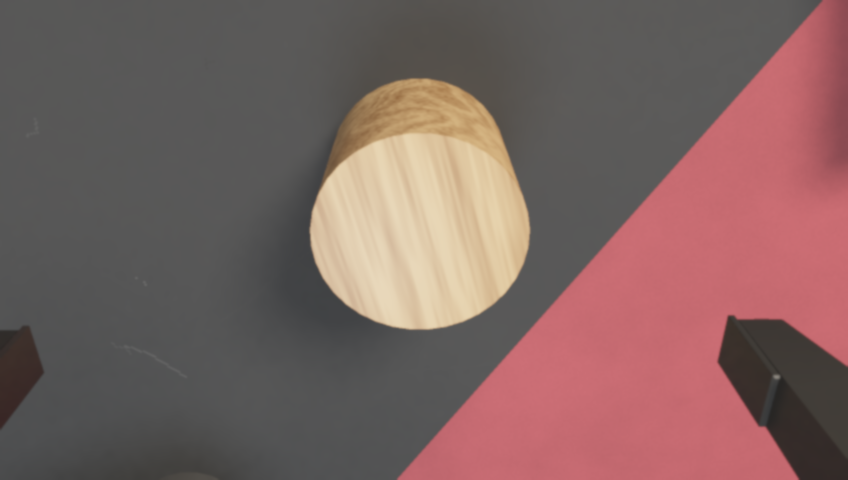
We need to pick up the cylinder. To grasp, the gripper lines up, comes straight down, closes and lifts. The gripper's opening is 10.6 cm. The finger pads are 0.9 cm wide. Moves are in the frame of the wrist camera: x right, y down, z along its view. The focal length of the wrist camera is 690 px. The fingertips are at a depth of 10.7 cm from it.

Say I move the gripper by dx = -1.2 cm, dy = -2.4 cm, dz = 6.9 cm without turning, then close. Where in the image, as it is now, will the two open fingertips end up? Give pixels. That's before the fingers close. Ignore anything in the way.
(143, 213) and (559, 207)

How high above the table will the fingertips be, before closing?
2.8 cm

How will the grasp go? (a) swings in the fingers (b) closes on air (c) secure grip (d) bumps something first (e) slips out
c
